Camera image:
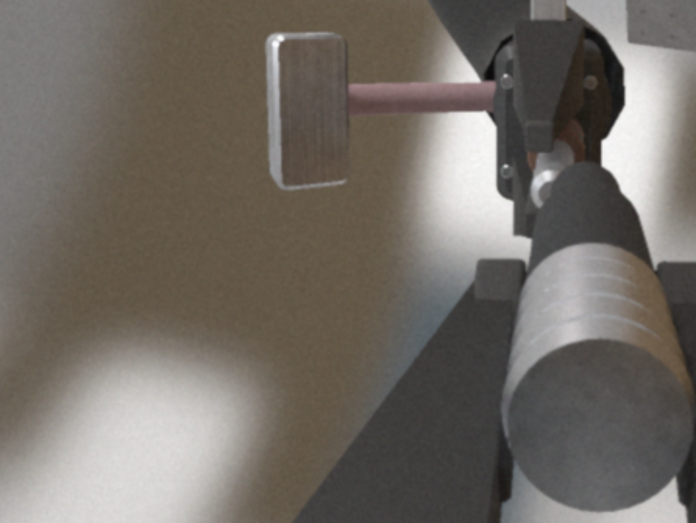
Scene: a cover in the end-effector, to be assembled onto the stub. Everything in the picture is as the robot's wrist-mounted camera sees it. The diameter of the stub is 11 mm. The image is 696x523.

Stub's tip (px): [552, 193]
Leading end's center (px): [585, 196]
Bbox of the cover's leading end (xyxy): [550, 161, 621, 231]
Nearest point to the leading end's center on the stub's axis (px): [549, 220]
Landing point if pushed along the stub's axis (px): [584, 172]

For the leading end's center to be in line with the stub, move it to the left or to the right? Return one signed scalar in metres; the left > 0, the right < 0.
+0.008

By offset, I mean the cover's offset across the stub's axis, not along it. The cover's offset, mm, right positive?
8 mm

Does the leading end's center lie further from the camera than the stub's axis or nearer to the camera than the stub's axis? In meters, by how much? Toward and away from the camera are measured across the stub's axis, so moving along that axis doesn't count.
Nearer, 0.006 m
